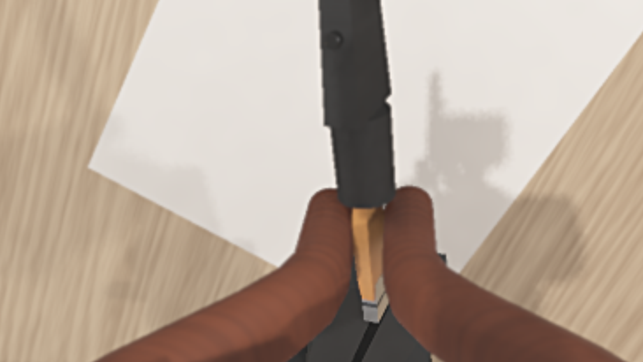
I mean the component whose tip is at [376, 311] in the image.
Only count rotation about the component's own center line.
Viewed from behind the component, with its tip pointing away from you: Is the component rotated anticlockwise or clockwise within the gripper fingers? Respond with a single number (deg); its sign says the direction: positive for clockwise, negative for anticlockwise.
18

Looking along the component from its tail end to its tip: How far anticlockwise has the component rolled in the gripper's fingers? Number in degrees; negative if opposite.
-18
